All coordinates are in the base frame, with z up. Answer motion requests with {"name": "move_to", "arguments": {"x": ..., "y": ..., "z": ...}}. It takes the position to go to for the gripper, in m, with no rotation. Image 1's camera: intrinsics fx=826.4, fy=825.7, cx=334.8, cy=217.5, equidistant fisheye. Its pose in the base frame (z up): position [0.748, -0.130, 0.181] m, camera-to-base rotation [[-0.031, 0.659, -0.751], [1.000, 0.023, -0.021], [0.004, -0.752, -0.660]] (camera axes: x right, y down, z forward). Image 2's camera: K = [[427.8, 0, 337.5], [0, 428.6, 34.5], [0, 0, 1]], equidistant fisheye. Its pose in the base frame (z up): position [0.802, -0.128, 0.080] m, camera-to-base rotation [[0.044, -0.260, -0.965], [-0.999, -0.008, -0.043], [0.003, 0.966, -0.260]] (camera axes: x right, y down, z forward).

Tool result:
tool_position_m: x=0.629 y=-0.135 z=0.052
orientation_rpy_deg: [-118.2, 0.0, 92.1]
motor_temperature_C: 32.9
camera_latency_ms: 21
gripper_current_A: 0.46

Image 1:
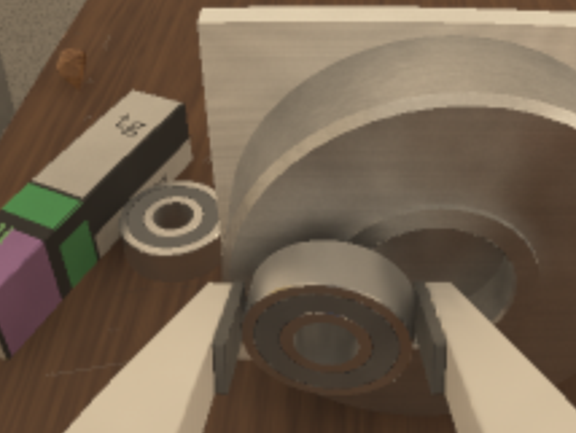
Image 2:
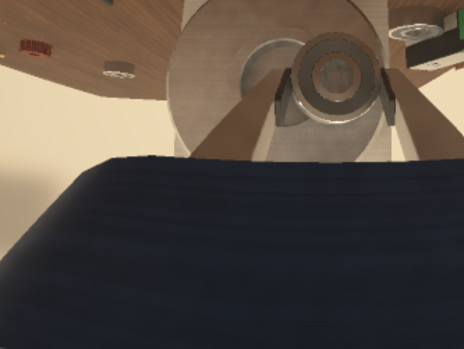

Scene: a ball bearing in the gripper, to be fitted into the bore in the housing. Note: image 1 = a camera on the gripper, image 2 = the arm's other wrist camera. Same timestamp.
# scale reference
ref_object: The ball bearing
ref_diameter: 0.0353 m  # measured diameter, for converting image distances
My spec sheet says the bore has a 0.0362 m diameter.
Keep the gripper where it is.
{"name": "move_to", "arguments": {"x": 0.629, "y": -0.135, "z": 0.052}}

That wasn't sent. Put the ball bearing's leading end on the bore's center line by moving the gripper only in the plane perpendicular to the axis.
{"name": "move_to", "arguments": {"x": 0.628, "y": -0.114, "z": 0.052}}
